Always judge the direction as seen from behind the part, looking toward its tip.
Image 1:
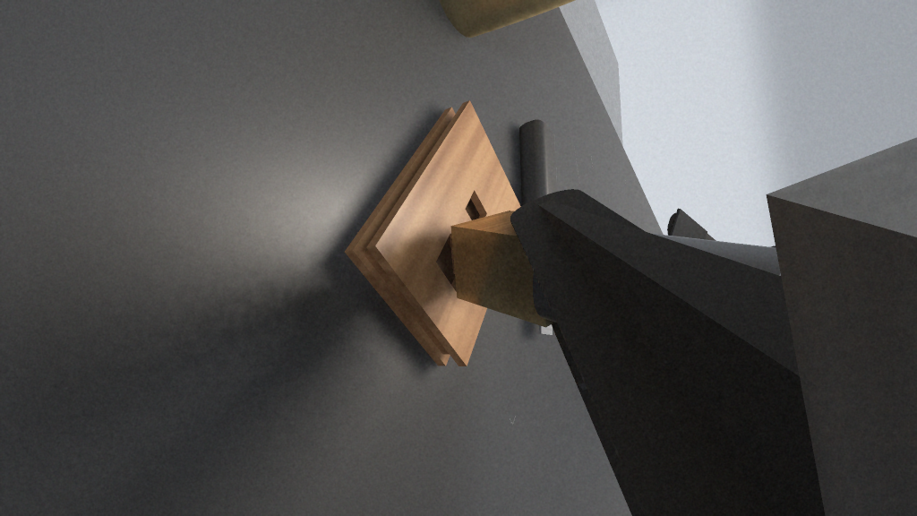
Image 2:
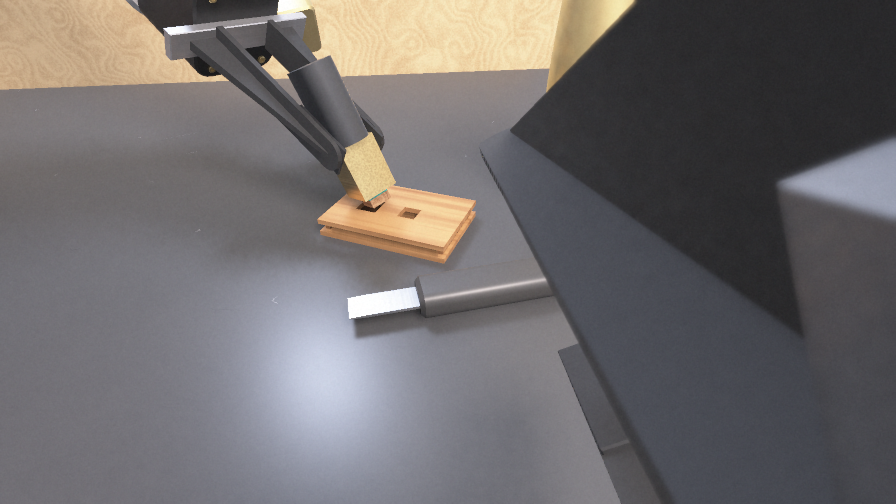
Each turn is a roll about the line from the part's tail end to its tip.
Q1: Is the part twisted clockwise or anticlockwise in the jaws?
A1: clockwise
